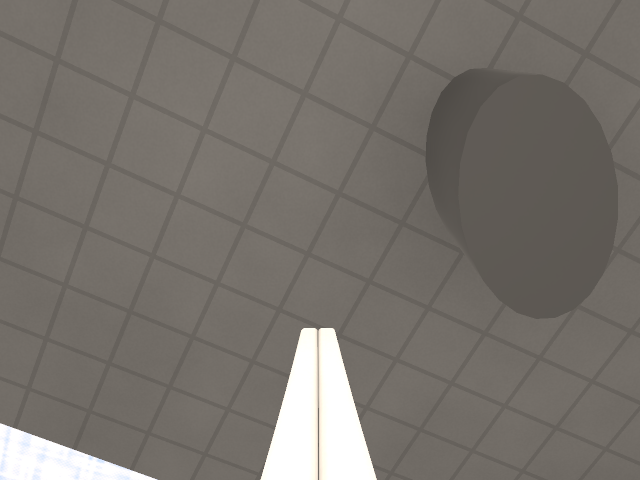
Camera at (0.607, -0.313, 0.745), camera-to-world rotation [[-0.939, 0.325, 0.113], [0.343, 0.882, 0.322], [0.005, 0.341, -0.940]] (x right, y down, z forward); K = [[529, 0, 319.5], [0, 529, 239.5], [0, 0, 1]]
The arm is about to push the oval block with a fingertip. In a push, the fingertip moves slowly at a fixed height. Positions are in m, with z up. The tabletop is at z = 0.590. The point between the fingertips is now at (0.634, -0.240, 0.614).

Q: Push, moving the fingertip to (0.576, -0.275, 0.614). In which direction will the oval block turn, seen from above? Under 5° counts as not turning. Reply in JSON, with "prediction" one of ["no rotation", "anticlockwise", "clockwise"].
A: {"prediction": "clockwise"}

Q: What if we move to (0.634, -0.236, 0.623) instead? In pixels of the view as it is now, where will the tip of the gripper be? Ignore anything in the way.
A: (322, 370)

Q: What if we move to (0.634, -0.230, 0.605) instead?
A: (329, 351)
